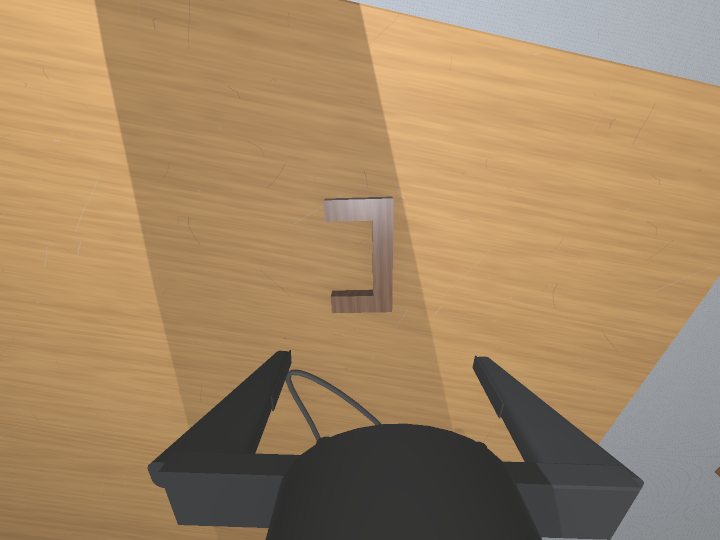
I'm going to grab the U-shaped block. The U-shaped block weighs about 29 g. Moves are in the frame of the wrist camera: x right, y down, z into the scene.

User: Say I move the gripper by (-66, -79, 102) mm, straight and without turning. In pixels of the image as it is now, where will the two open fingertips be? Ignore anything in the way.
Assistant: (241, 220) and (340, 223)

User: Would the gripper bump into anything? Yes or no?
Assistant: No
